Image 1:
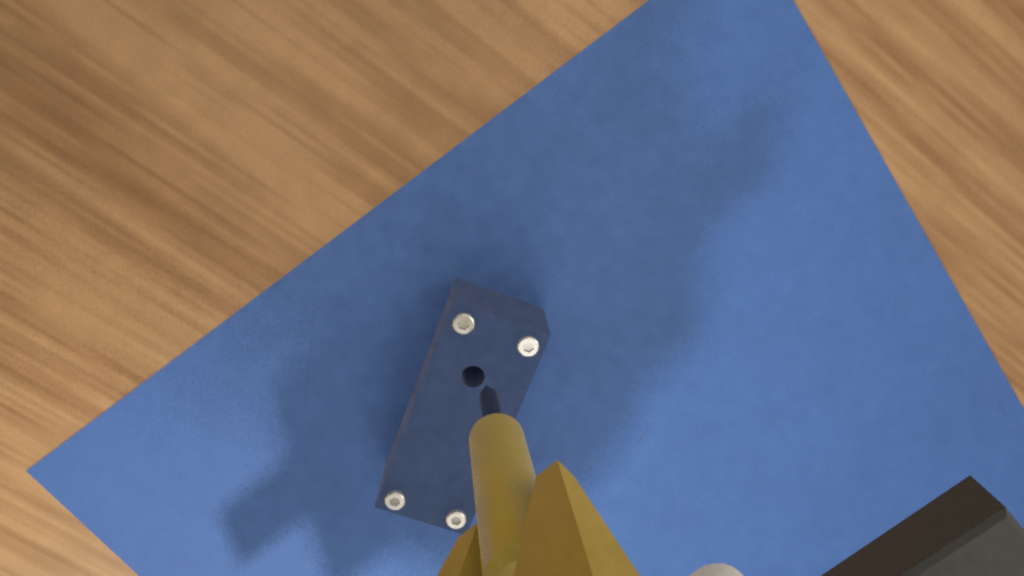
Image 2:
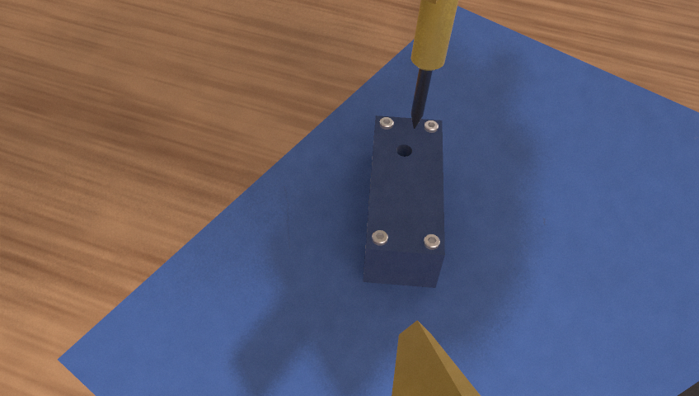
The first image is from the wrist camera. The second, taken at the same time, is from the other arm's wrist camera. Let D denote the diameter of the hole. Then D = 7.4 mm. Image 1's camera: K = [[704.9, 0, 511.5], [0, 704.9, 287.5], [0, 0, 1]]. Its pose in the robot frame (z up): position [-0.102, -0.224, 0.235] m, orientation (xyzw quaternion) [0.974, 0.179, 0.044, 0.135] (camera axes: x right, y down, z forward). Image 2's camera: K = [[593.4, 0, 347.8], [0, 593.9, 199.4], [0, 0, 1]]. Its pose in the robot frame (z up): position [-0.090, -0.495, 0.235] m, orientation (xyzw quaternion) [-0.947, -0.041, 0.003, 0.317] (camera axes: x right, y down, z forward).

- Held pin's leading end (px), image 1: (486, 386)
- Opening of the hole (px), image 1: (473, 376)
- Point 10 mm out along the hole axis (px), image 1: (472, 389)
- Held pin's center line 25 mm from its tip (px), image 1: (492, 420)
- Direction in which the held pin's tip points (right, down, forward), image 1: [-0.10, -0.22, 0.97]
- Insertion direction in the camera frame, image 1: [-0.04, -0.28, 0.96]
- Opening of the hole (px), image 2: (404, 150)
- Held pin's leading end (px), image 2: (414, 128)
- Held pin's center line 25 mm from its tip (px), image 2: (423, 83)
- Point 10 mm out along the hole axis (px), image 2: (406, 135)
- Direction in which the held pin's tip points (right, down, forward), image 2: [-0.07, 0.66, 0.75]
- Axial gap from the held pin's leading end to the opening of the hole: 12.0 mm
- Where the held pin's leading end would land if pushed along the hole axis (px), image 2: (411, 145)
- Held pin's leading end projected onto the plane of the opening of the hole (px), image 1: (486, 371)
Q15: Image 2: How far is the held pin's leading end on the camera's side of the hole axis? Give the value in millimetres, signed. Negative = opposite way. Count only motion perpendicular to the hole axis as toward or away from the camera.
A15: -3.5
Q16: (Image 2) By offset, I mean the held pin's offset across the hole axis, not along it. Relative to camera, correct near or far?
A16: Near
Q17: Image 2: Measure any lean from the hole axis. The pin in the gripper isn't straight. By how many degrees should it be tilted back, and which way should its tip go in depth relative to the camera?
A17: 5°, tip away from the camera
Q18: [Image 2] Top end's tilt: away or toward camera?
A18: away
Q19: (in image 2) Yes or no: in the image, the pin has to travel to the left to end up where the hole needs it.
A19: Yes
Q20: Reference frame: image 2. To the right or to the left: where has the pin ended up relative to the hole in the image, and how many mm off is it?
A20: To the right, 3.0 mm
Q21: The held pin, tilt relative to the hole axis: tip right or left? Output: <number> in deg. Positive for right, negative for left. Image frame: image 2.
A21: -2
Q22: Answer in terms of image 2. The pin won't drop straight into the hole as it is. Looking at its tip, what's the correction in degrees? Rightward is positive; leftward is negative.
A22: +2°
